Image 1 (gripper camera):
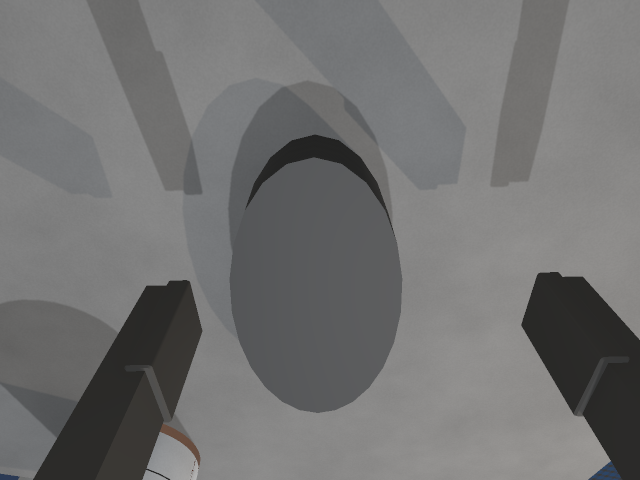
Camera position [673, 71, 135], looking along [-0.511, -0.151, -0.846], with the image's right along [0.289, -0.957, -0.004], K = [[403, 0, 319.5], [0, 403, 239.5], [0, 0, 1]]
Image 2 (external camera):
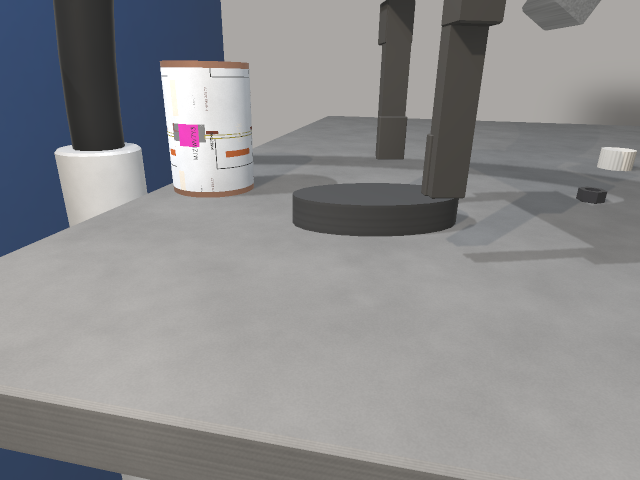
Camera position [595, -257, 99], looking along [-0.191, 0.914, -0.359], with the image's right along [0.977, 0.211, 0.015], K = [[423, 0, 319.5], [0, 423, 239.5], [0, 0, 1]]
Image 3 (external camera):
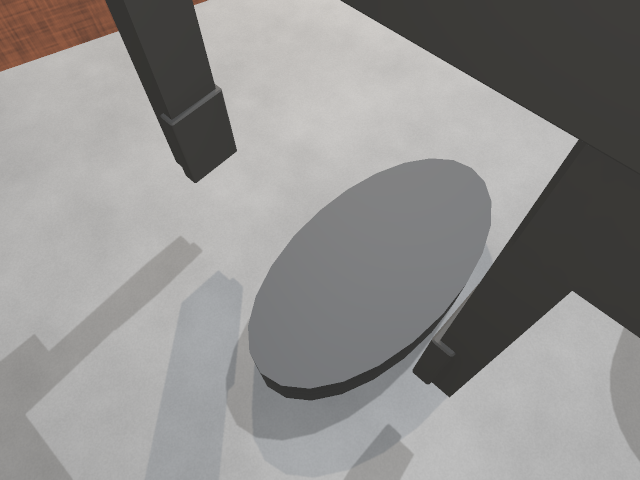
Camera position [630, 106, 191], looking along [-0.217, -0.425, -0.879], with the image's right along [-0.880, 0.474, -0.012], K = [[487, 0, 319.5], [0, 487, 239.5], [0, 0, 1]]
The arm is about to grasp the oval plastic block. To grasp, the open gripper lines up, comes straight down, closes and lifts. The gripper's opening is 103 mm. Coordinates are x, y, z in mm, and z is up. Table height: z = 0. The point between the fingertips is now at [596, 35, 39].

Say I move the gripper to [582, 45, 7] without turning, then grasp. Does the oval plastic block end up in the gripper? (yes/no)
yes
